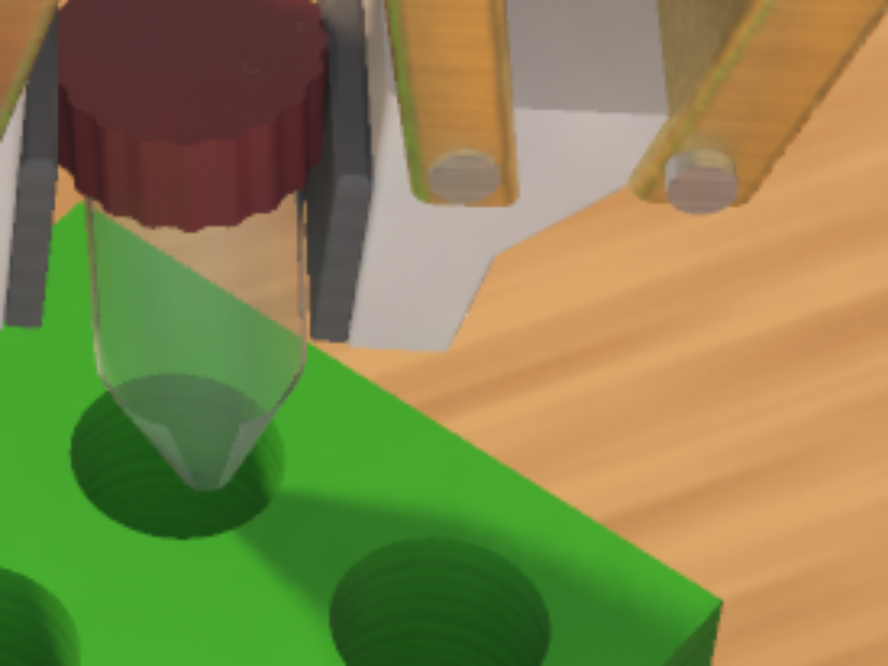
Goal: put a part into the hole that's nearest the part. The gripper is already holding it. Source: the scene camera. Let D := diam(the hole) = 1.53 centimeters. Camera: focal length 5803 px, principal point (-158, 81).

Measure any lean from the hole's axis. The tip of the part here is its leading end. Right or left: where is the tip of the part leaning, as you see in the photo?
right

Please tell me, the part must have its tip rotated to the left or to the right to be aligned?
To the left.

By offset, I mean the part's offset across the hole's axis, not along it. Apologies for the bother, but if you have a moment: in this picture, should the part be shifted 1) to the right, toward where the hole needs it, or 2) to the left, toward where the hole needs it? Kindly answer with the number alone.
2

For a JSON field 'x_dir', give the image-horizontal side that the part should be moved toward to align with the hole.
left

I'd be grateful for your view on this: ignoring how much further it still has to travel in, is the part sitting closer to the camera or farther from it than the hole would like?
closer

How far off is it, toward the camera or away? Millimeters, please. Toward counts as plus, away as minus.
+2.9 mm

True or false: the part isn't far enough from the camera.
True
